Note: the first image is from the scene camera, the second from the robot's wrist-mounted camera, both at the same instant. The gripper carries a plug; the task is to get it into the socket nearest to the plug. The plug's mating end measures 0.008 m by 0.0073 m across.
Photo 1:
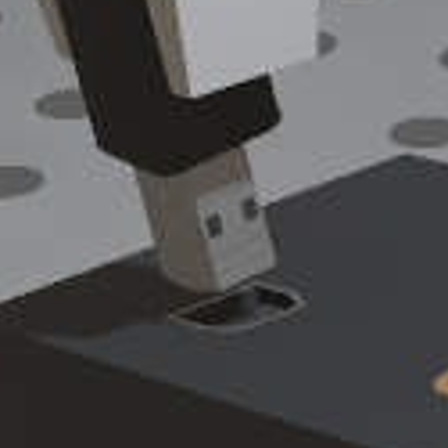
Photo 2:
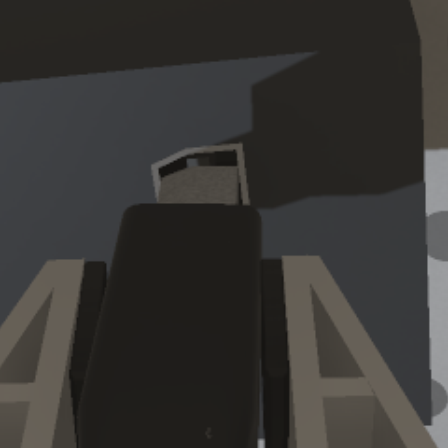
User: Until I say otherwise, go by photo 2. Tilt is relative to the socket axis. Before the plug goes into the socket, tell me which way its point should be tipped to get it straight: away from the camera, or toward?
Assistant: Toward
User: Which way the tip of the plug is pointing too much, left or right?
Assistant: It points too much to the right.
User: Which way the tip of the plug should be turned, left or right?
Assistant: It should be turned to the left.
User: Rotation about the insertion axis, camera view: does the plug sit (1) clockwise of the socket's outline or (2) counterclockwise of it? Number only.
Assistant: 1
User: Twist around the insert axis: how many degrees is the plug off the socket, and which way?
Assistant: 5°, clockwise
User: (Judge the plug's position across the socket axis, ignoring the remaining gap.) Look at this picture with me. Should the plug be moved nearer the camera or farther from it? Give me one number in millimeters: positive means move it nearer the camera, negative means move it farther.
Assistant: -1 mm
